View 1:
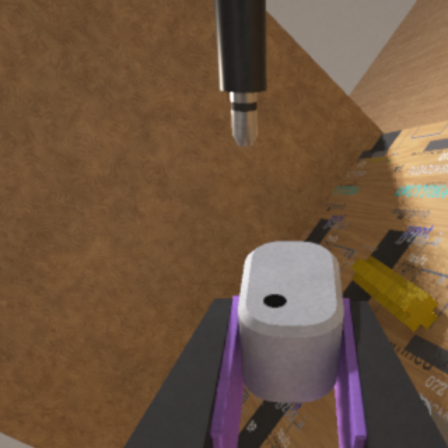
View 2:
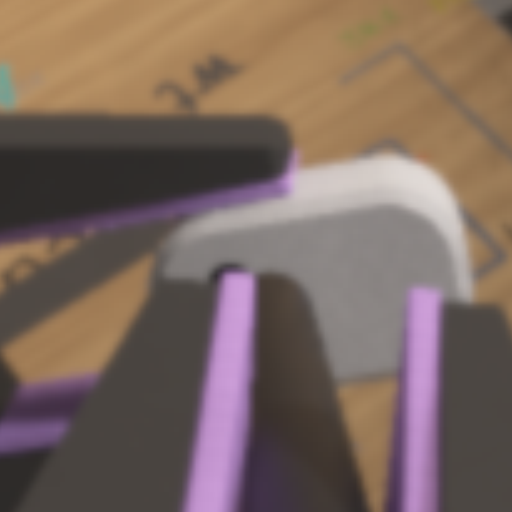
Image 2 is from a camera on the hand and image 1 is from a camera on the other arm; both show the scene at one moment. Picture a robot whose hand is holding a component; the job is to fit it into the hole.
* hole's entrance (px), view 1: (274, 300)
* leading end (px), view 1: (245, 144)
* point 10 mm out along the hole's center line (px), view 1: (274, 246)
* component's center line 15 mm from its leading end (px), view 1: (240, 17)
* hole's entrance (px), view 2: (229, 284)
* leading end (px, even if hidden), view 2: (265, 293)
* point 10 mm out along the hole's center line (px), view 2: (221, 313)
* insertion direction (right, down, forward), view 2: [0.02, -0.34, 0.94]
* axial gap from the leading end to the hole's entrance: 23.2 mm
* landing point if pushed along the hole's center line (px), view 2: (280, 227)
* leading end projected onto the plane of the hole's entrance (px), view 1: (251, 282)

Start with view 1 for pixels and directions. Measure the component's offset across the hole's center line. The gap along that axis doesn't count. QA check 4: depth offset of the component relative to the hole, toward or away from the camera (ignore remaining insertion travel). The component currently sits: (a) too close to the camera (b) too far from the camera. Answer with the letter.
b

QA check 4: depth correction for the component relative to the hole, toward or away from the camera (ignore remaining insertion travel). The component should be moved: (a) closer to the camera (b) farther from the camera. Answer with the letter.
a

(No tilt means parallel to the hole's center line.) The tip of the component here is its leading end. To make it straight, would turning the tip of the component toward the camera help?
No

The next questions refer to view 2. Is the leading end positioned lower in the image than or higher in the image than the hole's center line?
higher

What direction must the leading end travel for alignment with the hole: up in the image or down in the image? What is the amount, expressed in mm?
down, 5.1 mm
